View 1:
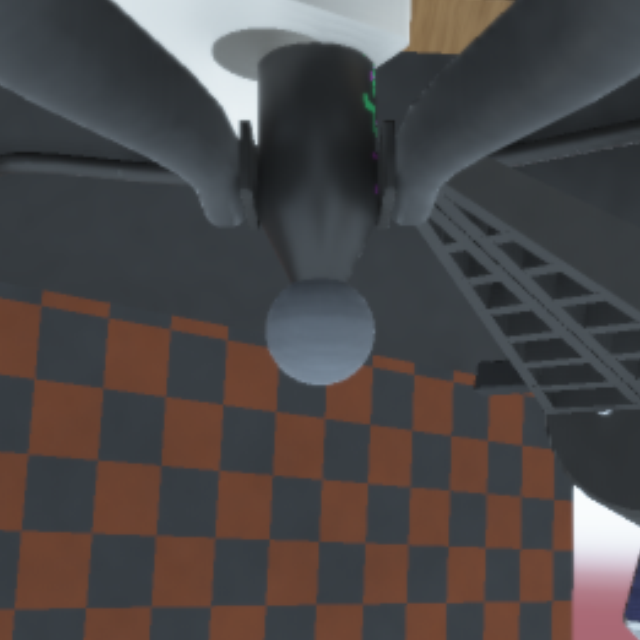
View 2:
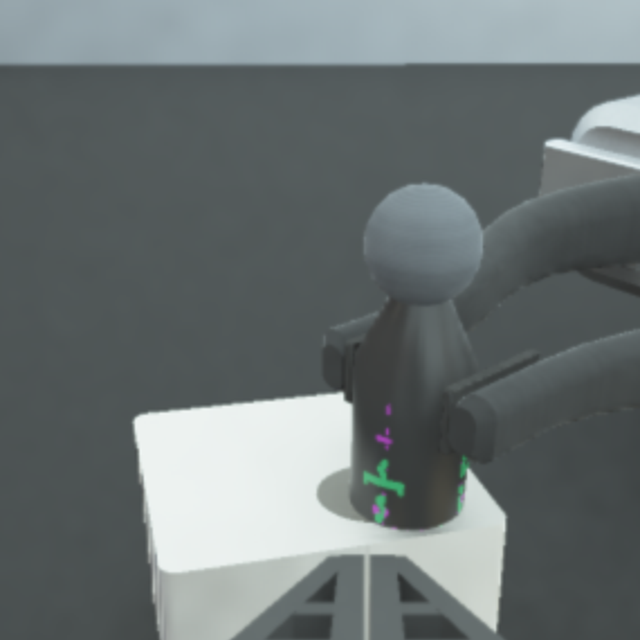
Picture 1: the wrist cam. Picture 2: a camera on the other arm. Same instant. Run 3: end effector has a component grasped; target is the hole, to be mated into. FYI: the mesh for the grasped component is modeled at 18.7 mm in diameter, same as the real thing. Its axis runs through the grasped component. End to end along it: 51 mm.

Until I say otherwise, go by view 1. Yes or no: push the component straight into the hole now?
No. Tilt the component's rear end 4 degrees to the left, pivoting on its leading end. Move the component 7 mm to the left and 1 mm away from the viewer. Then slide it straight in.

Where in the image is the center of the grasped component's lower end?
[316, 66]

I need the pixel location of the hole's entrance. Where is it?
[273, 57]

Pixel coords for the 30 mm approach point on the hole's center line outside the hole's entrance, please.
[263, 240]

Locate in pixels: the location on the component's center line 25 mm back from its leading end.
[318, 219]

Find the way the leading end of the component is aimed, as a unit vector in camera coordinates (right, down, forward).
[-0.02, -0.99, 0.12]

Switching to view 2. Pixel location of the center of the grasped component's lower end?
[406, 499]

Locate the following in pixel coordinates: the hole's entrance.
[374, 492]

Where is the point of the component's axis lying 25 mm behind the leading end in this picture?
[415, 359]

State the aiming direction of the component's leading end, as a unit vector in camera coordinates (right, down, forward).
[-0.03, 0.85, 0.52]

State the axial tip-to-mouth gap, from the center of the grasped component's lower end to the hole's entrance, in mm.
1 mm

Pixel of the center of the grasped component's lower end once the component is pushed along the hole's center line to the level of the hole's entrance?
[406, 506]

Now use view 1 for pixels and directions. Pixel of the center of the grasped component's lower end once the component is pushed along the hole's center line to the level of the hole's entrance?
[316, 58]

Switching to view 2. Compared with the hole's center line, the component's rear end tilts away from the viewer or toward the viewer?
toward

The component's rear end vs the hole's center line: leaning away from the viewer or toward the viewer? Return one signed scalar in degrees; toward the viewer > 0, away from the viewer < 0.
+3
